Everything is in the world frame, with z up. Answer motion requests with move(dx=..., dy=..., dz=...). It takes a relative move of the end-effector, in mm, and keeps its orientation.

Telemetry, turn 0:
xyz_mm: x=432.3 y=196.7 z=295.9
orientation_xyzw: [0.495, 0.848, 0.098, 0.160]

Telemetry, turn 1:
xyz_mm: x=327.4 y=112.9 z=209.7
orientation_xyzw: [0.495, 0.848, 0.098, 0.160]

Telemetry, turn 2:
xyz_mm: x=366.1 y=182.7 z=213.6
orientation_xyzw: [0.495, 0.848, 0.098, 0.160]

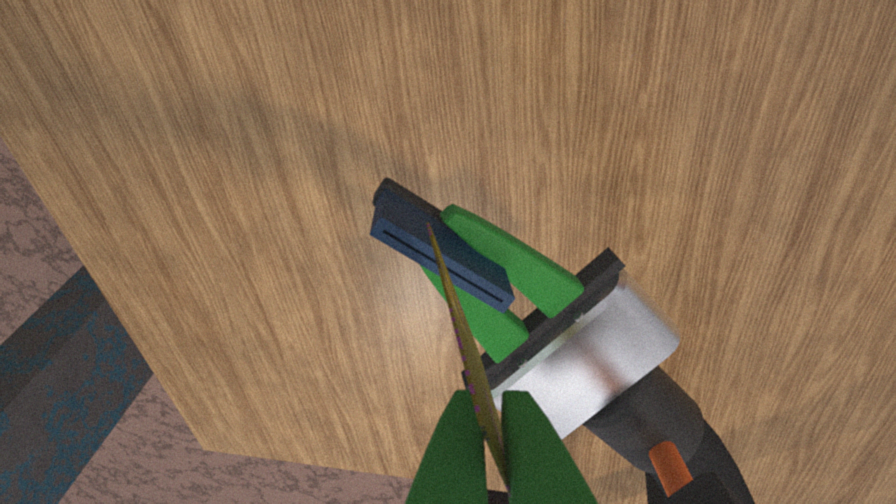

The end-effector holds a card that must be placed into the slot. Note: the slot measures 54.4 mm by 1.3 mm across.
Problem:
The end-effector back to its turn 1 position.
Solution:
move(dx=-38.7, dy=-69.8, dz=-3.9)
